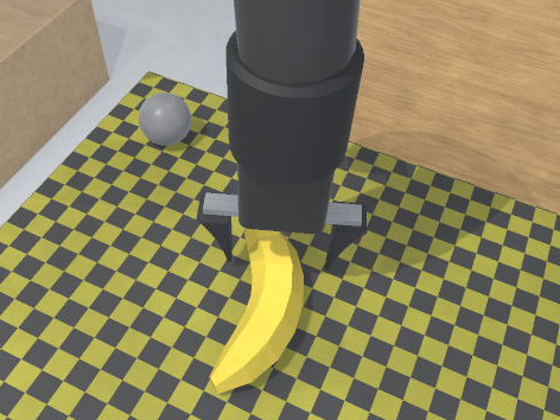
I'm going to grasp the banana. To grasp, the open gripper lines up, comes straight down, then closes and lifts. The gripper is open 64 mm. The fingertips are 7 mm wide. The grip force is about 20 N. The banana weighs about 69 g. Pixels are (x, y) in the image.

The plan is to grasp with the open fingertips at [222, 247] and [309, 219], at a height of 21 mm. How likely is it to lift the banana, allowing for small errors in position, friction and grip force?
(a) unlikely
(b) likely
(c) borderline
c
